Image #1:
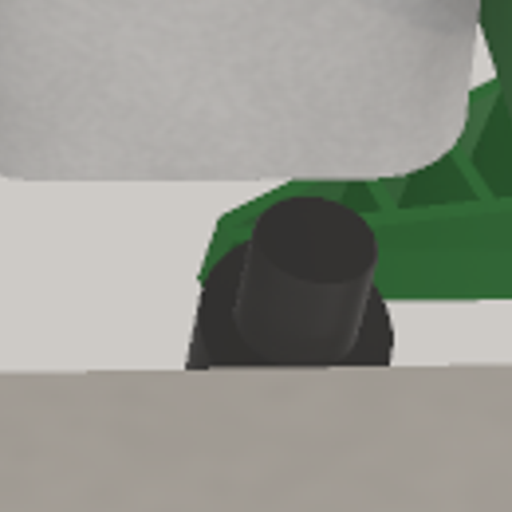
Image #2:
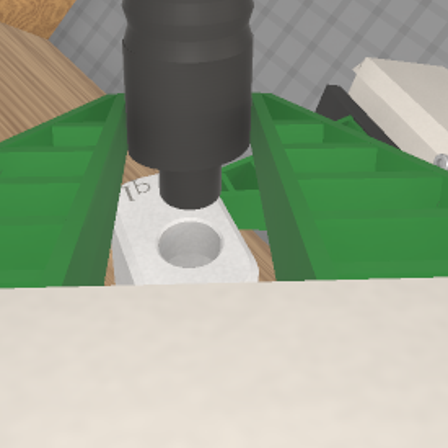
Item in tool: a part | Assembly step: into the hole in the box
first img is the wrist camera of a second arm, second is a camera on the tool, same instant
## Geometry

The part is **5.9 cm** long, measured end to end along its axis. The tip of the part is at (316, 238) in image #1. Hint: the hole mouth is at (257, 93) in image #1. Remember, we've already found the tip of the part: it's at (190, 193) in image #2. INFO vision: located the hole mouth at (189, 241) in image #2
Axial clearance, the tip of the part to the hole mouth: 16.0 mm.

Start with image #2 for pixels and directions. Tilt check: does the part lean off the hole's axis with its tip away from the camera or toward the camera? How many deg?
toward, 9 degrees

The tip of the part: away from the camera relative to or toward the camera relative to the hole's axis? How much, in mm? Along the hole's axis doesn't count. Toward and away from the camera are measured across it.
toward, 5 mm

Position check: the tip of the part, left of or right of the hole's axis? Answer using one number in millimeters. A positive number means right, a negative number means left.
0
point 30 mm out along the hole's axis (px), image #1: (250, 376)
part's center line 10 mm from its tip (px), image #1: (293, 331)
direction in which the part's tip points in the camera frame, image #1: [0.18, -0.83, -0.53]
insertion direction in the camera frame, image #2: [-0.03, 0.83, 0.56]
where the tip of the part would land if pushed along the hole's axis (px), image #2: (190, 263)
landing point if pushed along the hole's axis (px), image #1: (325, 79)

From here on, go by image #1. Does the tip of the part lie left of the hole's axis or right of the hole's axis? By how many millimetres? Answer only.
right, 5 mm

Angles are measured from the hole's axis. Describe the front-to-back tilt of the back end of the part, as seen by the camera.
Leaning toward the camera

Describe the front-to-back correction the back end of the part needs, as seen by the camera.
Leaning away from the camera
